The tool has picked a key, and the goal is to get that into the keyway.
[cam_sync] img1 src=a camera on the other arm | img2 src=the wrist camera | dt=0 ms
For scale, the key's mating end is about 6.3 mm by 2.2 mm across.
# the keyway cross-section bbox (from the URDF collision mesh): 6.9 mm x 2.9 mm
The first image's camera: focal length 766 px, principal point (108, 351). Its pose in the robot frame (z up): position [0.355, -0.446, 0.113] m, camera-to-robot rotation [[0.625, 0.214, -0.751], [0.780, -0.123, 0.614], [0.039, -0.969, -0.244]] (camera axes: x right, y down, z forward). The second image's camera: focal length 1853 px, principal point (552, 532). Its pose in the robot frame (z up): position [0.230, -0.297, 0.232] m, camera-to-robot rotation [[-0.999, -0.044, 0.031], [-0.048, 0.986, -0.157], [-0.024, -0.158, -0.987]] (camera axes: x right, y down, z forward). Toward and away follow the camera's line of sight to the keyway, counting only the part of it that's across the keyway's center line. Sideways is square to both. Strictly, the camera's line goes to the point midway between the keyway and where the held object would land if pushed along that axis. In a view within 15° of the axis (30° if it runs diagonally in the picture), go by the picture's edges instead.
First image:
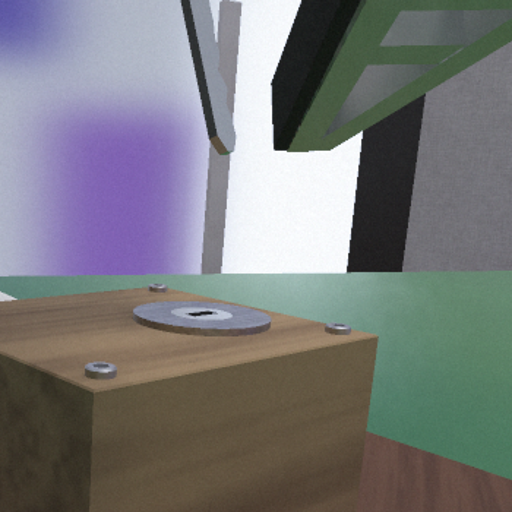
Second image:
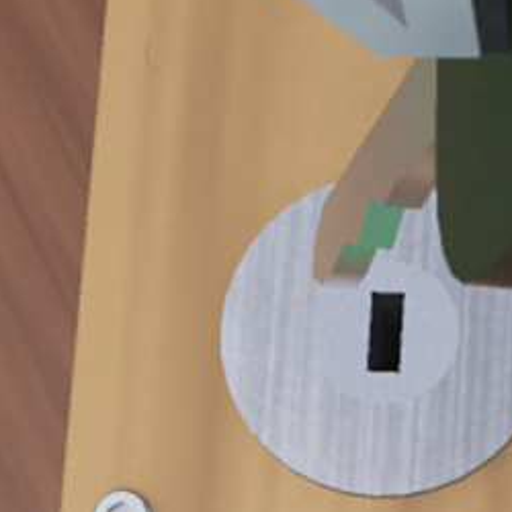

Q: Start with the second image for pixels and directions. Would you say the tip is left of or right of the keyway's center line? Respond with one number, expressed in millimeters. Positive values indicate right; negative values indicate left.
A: -1.7
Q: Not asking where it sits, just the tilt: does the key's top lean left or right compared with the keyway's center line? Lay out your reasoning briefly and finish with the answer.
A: Tip at (329, 264)
30 mm back along its center line: (454, 92)
If it were straight, that would be at (243, 83)
The difference has a component of 190.1 px right
At about 19.88 px/mm, that's 190.1 / 19.88 = 9.6 mm
Its top leans asin(9.6 / 30) = 19° that way, so its tip points left
=> right
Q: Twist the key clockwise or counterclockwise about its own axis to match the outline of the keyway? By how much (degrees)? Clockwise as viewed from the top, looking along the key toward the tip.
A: clockwise, 3°
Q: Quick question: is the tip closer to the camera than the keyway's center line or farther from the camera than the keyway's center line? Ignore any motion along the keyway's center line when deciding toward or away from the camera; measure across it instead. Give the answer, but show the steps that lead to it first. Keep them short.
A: The second image: tip at (329, 264), keyway at (385, 332)
The first image: tip at (226, 153), keyway at (201, 313)
Let g be the gap along the axis, d the offset away from the second image's camera, and s the offset to the right in the second image
s ≈ -1.7 mm
In the second image it looks 5.5 mm out along the axis: 0.29 g + 0.96 d + 0.02 s = 5.5
In the first image it looks 31.3 mm out along the axis: 0.98 g - 0.18 d + 0.05 s = 31.3
Solving: g = 31.3 mm, d = -3.7 mm
=> closer
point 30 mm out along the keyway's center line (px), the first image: (212, 159)
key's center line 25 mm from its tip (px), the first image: (201, 27)
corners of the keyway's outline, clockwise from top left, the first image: (184, 314), (208, 311), (218, 313), (194, 316)
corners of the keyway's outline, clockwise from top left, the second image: (371, 291), (405, 292), (400, 373), (365, 372)
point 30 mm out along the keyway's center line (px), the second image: (334, 213)
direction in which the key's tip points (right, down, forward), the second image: [-0.32, 0.16, 0.93]
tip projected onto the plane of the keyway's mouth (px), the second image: (383, 379)
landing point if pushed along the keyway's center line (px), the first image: (215, 311)
